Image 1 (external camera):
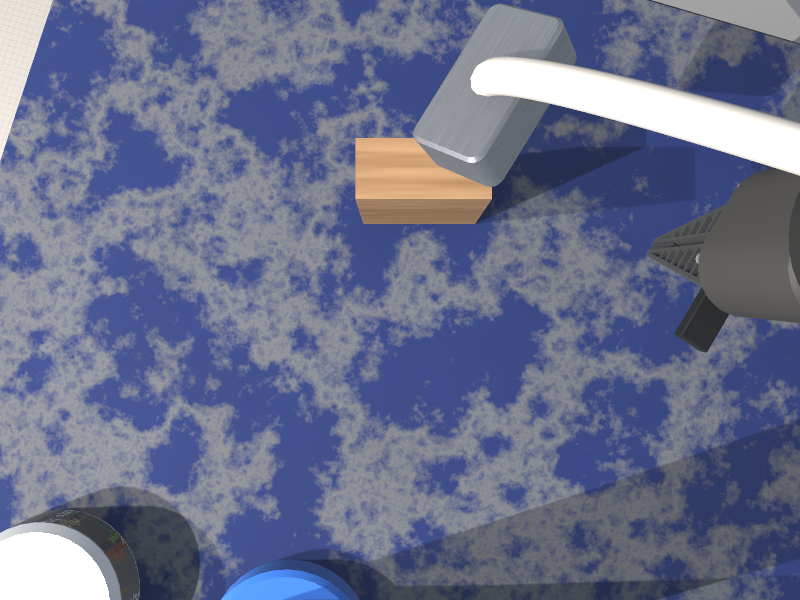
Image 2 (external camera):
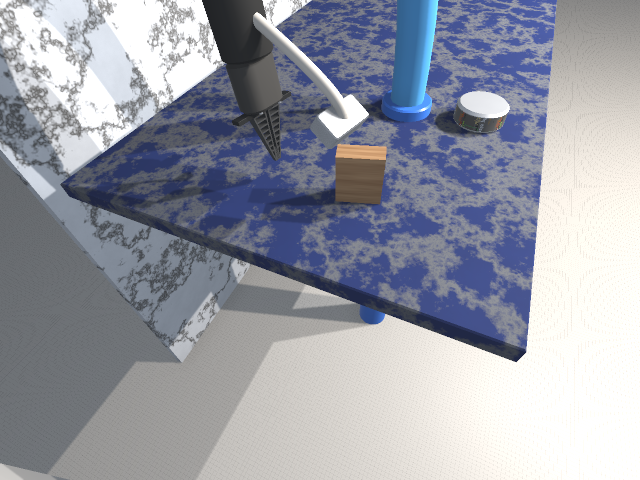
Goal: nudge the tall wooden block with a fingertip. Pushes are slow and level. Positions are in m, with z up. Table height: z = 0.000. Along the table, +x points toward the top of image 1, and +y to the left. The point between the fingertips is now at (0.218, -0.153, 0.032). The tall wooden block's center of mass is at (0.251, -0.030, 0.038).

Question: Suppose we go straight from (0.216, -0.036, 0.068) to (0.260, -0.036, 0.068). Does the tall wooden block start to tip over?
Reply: Yes

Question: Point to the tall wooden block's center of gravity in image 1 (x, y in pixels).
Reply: (421, 185)
